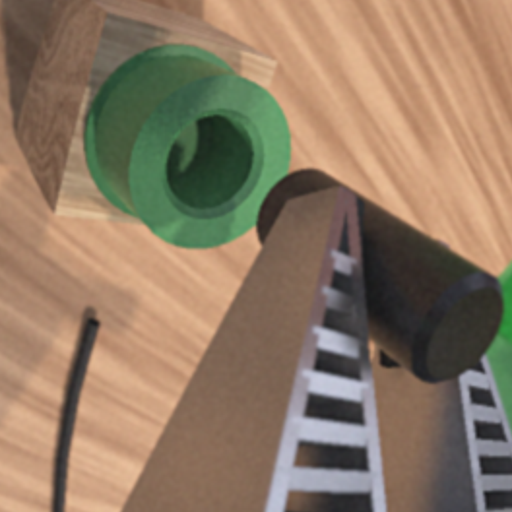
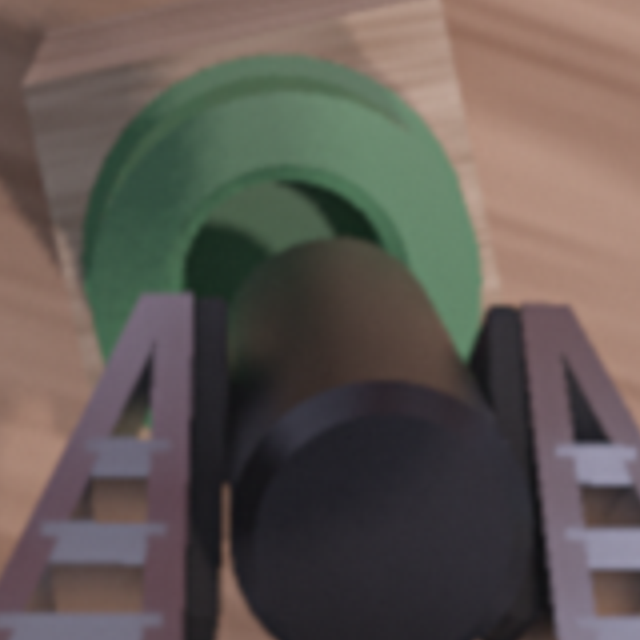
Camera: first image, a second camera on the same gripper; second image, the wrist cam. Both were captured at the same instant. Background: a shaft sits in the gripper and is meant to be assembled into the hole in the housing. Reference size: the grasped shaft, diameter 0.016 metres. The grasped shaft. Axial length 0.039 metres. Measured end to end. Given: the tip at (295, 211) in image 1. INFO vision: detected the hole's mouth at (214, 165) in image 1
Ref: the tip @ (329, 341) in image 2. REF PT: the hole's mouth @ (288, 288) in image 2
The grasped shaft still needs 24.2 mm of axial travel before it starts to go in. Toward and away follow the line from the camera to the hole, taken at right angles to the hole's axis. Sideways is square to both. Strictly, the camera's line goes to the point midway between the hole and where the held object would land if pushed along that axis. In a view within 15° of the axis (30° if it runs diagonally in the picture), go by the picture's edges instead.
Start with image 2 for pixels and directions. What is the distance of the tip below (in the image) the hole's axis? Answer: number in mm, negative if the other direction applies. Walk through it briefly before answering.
Tip at (329, 341), hole at (288, 288)
Gap along the axis ≈ 24.2 mm
Pushed straight in, it lands at (308, 278)
Its miss has a component of 10.1 px toward the top of the picture
Scale that way ≈ 11.44 px/mm
Offset = 10.1 / 11.44 = 0.9 mm
Answer: -0.9
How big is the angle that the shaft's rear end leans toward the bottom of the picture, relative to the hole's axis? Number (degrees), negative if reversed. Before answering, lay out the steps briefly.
Tip at (329, 341)
30 mm back along its center line: (367, 480)
If it were straight, that would be at (370, 462)
The difference has a component of 18.0 px toward the bottom of the picture
At about 17.57 px/mm, that's 18.0 / 17.57 = 1.0 mm
Its rear end leans asin(1.0 / 30) = 2° that way, so its tip points toward the top of the picture
Answer: 2
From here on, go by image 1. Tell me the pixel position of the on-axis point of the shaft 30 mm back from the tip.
(418, 300)
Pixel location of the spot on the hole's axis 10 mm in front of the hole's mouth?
(240, 183)
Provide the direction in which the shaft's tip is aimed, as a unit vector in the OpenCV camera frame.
[-0.62, -0.33, 0.71]
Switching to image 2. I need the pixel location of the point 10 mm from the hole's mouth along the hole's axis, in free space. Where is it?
(294, 313)
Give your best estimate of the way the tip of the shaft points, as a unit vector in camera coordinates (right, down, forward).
[-0.08, -0.06, 1.00]
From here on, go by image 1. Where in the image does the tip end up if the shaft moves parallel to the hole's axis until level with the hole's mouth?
(224, 164)
